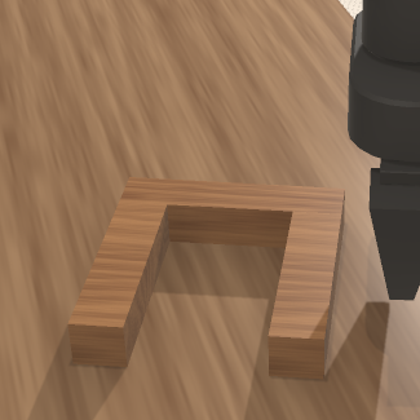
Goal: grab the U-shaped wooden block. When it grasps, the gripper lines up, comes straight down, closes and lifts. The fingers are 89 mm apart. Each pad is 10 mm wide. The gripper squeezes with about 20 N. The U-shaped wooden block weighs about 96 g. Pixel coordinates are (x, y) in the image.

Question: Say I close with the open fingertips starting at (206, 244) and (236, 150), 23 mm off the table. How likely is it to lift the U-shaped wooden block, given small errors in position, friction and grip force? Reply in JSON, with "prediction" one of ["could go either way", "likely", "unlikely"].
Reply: {"prediction": "could go either way"}
